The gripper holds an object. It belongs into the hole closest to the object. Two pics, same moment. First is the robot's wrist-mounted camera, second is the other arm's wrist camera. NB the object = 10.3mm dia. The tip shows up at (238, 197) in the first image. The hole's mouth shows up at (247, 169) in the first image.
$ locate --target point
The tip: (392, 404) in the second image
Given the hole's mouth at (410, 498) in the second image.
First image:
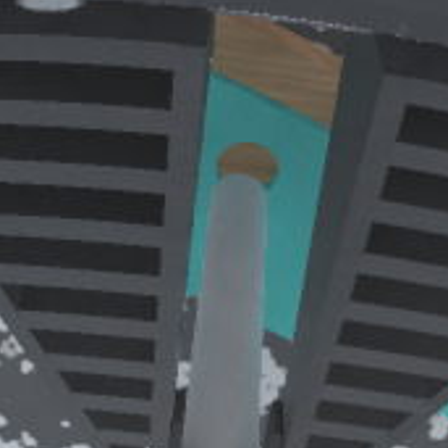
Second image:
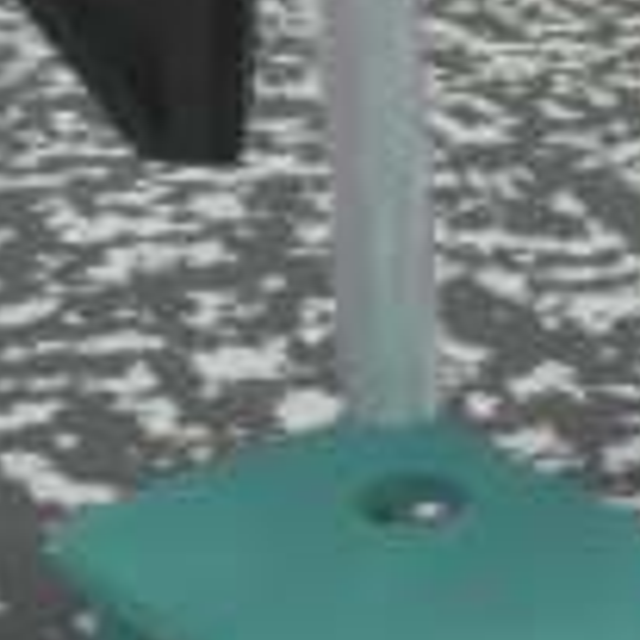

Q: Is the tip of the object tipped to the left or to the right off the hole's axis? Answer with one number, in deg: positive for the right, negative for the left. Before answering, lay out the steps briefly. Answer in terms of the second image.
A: Tip at (392, 404)
30 mm back along its center line: (376, 123)
If it were straight, that would be at (376, 123)
The difference has a component of 0.0 px to the left
At about 10.27 px/mm, that's 0.0 / 10.27 = 0.0 mm
Its tail end leans asin(0.0 / 30) = 0° that way
=> 0
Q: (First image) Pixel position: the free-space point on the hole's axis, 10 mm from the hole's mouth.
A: (245, 194)
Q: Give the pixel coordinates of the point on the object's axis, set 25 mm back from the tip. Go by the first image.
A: (233, 272)
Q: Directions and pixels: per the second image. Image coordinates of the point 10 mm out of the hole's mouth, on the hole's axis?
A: (406, 411)
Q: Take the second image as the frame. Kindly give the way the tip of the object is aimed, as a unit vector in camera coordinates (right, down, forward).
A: [0.04, 0.90, 0.43]
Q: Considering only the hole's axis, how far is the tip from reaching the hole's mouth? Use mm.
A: 10.8 mm
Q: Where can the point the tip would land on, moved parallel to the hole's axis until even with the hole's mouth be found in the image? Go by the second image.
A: (397, 498)
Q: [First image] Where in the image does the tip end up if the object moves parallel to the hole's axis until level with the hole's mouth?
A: (240, 170)
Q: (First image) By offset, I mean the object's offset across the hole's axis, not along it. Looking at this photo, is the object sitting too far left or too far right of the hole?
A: It's sitting too far left.
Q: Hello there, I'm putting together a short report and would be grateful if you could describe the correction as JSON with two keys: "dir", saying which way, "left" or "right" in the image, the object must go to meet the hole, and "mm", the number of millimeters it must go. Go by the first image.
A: {"dir": "right", "mm": 1.3}
